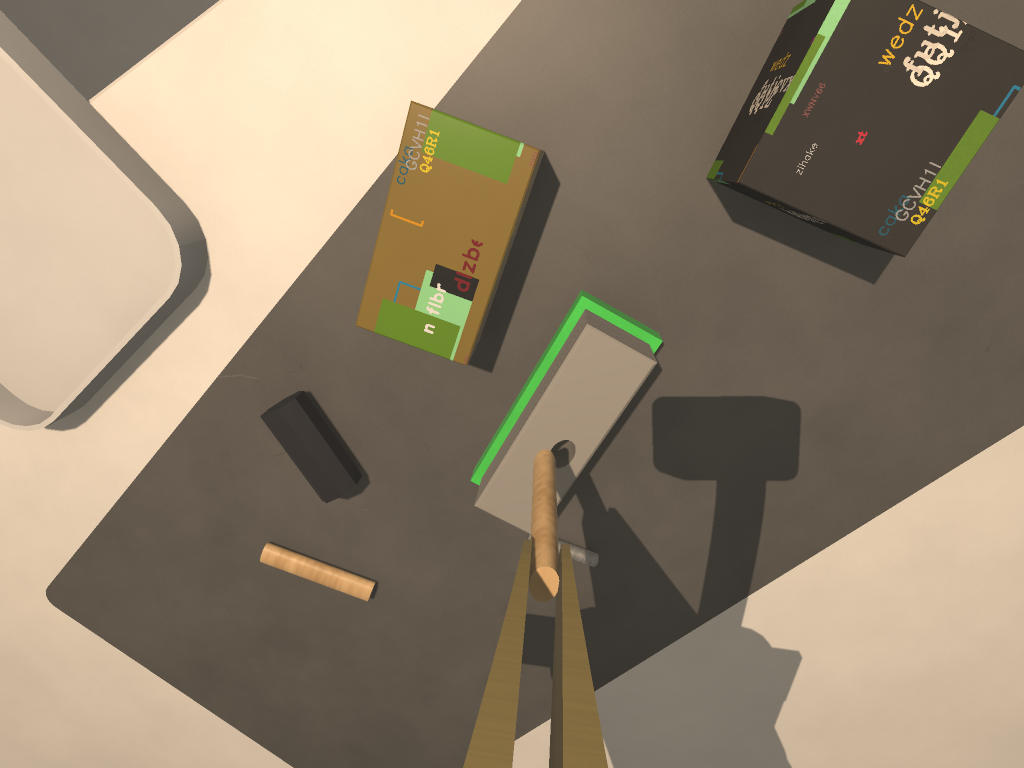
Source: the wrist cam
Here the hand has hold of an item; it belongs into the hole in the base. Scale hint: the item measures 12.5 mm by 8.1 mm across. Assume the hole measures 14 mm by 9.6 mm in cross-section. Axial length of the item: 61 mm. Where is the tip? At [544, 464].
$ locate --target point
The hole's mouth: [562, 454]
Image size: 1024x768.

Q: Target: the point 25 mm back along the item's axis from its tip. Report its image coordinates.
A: [544, 504]
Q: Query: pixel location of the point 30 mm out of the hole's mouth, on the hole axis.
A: [561, 495]
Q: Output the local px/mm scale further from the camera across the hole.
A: 2.2
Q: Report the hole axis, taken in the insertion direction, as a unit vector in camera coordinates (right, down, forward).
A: [0.09, -0.37, 0.92]
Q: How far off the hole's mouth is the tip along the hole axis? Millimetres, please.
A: 19.7 mm
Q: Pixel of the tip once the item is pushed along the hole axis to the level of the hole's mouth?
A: [546, 439]
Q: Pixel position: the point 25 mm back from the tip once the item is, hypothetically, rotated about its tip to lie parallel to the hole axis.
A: [541, 502]
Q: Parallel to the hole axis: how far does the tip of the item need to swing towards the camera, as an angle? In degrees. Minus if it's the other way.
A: -1
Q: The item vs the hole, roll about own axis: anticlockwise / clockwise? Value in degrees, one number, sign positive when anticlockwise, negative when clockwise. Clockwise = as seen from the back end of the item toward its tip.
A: 23
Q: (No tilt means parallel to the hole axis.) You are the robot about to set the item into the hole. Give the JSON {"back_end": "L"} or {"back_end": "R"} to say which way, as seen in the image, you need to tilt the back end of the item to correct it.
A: {"back_end": "L"}
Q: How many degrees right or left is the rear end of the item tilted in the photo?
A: 2° right.
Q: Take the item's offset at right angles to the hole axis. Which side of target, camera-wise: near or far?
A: Near.
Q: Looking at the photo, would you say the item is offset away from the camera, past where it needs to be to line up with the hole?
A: No
